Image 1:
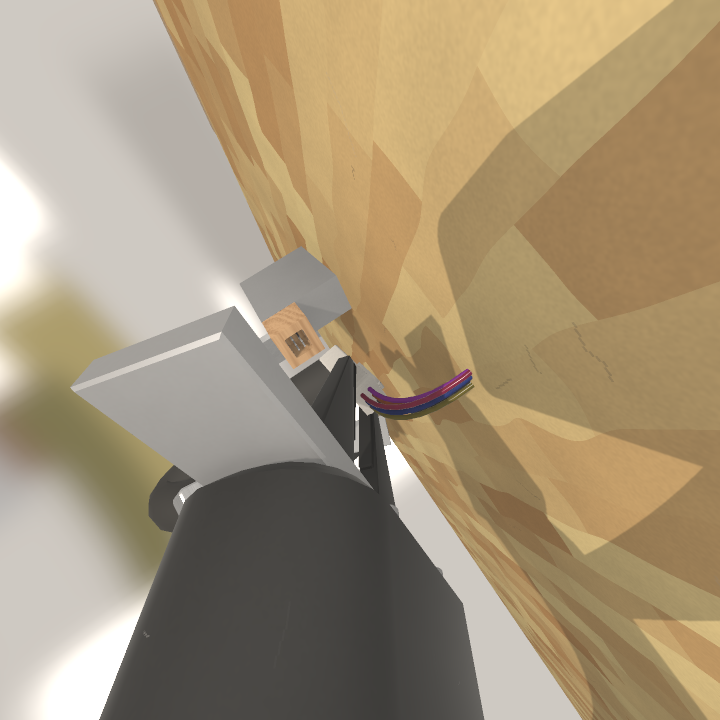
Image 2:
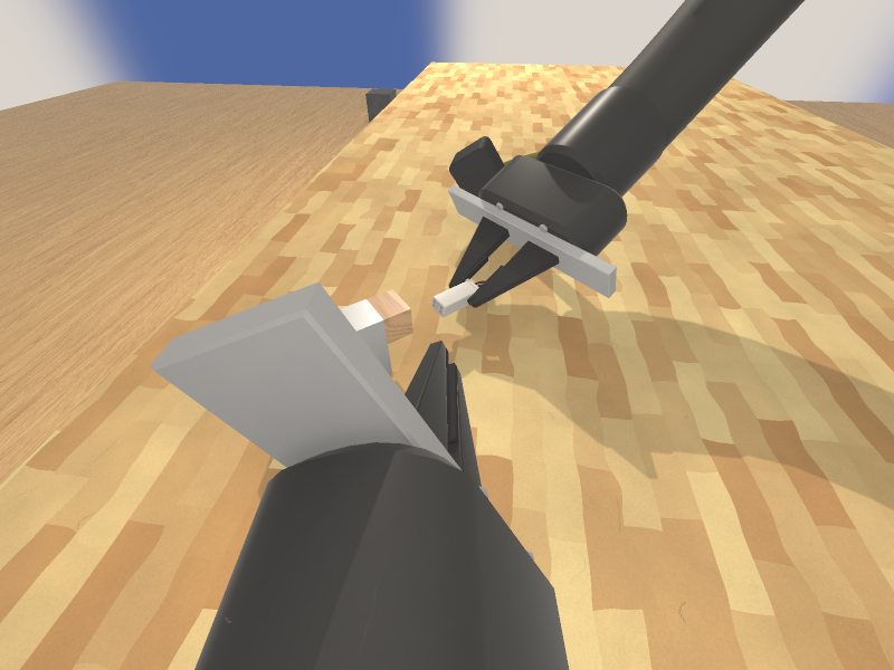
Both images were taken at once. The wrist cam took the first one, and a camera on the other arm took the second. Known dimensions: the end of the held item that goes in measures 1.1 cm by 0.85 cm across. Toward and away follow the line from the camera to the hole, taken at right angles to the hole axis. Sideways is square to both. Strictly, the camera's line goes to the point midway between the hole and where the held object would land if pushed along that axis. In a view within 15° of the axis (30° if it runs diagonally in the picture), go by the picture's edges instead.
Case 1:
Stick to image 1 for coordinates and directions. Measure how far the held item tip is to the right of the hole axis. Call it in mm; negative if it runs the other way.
7.5

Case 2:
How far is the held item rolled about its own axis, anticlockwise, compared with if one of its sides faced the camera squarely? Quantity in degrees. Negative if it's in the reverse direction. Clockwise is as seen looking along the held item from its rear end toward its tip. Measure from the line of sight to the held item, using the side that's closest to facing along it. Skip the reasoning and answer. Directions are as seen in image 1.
-3

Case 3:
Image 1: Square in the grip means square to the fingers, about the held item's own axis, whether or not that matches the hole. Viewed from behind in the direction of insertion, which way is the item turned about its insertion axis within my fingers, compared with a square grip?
Anticlockwise

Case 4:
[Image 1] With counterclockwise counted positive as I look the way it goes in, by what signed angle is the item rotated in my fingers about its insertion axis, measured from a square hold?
7°

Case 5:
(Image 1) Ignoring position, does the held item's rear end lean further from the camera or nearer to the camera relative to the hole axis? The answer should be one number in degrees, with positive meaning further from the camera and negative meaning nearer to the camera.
-6

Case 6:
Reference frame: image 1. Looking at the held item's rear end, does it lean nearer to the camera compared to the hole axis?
yes
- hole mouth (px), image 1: [299, 343]
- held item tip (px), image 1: [334, 360]
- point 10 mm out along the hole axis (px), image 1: [307, 355]
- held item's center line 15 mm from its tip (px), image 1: [352, 378]
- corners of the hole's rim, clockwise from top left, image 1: [284, 340], [302, 328], [313, 347], [296, 358]
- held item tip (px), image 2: [438, 307]
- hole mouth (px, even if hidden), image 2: [403, 311]
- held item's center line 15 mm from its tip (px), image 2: [457, 297]
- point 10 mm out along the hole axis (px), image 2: [419, 304]
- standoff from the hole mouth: 21.8 mm
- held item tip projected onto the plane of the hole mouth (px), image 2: [404, 321]
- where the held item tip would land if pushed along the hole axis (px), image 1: [314, 334]
